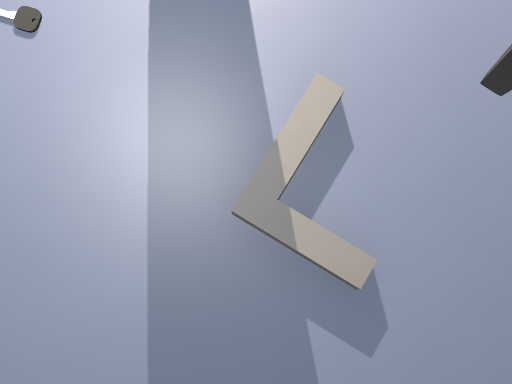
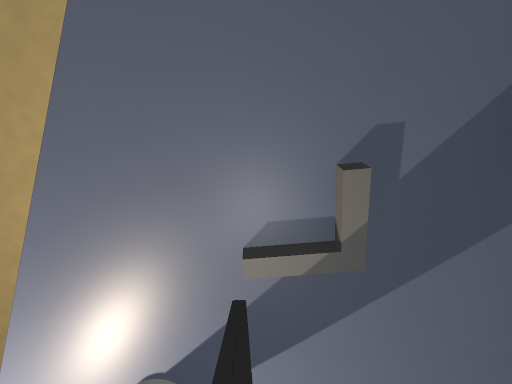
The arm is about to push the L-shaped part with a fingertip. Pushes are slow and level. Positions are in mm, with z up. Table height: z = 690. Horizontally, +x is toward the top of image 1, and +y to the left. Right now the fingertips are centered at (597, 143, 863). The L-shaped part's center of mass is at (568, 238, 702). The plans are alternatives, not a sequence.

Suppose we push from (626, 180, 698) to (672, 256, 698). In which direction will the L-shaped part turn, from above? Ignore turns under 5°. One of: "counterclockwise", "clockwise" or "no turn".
counterclockwise

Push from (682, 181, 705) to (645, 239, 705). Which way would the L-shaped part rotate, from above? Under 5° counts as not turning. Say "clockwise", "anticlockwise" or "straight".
anticlockwise

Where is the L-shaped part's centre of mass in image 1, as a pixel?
(299, 189)

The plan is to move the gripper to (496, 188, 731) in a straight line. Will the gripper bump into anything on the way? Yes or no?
No

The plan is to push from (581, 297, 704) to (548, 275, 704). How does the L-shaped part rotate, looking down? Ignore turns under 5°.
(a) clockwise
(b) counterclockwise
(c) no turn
b

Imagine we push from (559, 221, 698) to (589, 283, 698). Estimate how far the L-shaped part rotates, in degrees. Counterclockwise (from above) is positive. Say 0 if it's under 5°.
0

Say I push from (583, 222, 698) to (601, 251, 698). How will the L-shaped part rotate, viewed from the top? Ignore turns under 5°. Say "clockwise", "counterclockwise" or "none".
counterclockwise

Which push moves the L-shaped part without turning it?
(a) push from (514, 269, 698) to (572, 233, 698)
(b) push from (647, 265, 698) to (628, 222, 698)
(a)

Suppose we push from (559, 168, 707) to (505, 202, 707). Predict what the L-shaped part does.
It slides, and turns clockwise by about 10° (seen from above).

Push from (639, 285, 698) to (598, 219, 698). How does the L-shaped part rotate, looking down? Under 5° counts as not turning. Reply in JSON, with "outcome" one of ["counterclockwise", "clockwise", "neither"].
{"outcome": "clockwise"}

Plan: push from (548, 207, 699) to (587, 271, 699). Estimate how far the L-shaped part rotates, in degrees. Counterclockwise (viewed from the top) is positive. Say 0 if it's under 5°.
0

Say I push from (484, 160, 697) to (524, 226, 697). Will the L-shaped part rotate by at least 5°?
Yes

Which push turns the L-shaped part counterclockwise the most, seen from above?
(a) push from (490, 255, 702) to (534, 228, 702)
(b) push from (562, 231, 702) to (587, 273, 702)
(a)

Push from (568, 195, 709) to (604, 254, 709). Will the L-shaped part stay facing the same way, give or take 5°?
No
